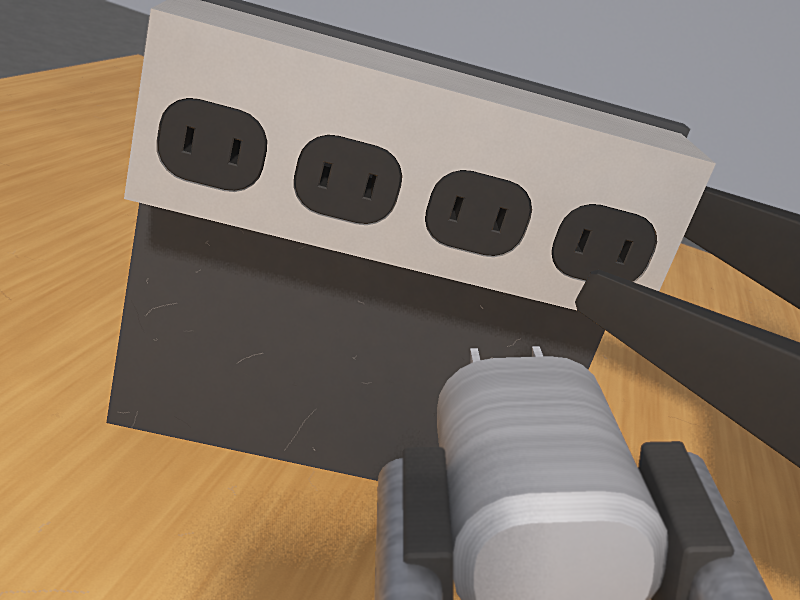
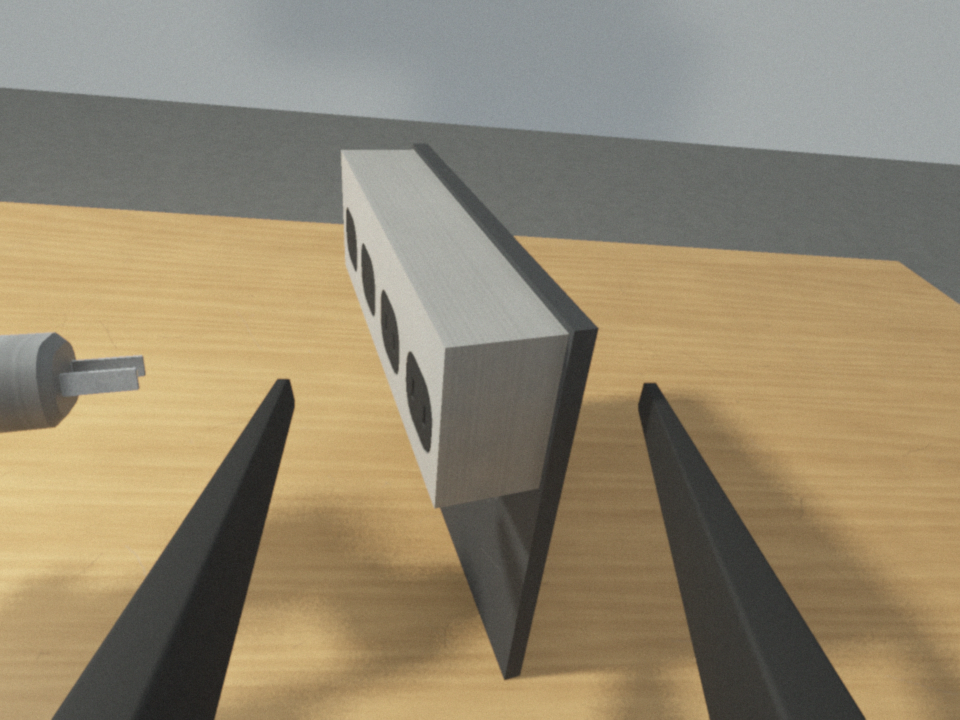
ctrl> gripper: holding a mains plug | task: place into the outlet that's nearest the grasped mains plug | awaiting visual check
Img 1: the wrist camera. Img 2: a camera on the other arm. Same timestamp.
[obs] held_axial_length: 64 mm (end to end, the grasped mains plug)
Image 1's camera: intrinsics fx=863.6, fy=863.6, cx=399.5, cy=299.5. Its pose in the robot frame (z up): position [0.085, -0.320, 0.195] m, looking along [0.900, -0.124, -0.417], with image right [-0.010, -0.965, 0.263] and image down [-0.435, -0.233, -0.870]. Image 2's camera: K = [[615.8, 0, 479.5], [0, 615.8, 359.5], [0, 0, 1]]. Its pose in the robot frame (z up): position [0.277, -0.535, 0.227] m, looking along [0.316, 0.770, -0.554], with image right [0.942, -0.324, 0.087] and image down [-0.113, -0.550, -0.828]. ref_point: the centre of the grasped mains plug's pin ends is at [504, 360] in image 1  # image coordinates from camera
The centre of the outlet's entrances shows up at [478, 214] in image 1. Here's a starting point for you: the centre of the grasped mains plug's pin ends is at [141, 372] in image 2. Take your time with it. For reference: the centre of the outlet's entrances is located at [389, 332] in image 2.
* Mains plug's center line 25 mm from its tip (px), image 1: [522, 425]
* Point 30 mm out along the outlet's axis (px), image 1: [489, 256]
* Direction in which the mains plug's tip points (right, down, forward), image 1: [-0.02, -0.40, 0.91]
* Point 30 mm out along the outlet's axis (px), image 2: [294, 341]
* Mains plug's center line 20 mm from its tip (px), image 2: [62, 378]
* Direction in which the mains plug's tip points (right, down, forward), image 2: [0.94, -0.08, 0.33]
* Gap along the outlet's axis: 73.4 mm
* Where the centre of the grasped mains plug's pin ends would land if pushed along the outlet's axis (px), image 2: [389, 345]
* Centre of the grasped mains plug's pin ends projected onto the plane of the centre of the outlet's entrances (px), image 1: [473, 231]

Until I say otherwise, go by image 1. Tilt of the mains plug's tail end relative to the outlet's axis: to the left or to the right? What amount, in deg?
1.0 degrees right

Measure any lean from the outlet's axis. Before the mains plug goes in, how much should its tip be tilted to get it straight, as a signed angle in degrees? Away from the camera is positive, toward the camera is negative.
-1.8°

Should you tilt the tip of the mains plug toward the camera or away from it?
toward

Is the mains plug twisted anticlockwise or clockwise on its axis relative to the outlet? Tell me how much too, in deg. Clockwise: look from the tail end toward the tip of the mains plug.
16.8 degrees anticlockwise

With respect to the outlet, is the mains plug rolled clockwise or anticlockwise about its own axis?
Anticlockwise

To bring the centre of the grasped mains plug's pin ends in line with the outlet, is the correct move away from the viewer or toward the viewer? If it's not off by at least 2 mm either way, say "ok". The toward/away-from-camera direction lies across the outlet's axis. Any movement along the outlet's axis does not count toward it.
Toward

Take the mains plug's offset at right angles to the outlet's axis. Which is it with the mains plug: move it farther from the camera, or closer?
Move it closer to the camera, 4.5 mm.

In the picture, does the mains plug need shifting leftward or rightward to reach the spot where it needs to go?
It needs shifting rightward.

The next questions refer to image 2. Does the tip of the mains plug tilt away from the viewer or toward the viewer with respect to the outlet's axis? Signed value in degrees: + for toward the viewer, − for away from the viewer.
-1.0

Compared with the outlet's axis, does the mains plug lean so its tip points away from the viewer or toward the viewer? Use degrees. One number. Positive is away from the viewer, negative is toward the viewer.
+1.0
